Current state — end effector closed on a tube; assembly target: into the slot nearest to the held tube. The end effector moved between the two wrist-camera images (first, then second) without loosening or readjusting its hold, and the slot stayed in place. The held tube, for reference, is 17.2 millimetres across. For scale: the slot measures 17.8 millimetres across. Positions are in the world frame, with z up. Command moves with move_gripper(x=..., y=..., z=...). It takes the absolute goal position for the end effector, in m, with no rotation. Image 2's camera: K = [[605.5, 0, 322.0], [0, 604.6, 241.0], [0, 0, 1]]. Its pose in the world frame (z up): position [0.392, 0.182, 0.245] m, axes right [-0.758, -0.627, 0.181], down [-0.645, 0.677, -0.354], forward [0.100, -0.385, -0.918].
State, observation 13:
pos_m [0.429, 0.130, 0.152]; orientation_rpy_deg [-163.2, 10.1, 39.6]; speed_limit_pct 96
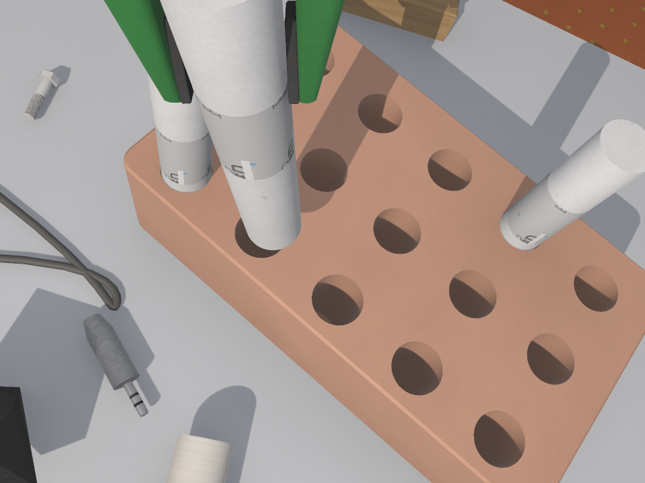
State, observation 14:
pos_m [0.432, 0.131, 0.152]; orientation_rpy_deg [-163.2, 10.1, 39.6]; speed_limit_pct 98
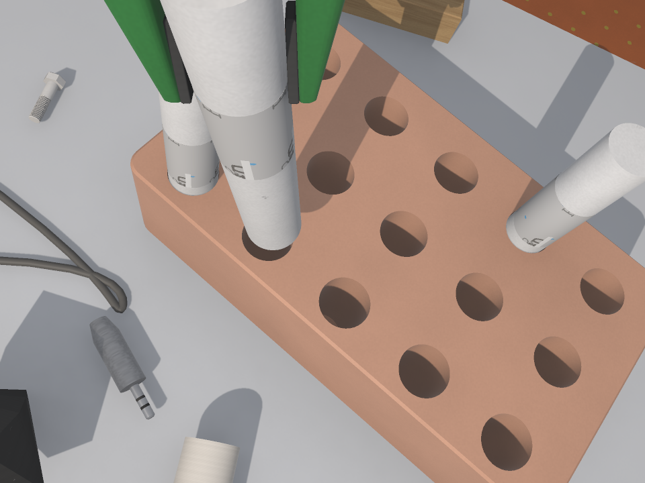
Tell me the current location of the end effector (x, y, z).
[0.432, 0.131, 0.152]
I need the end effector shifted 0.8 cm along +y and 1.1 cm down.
move_gripper(x=0.432, y=0.139, z=0.141)
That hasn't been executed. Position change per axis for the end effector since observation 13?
[0.003, 0.001, 0.000]
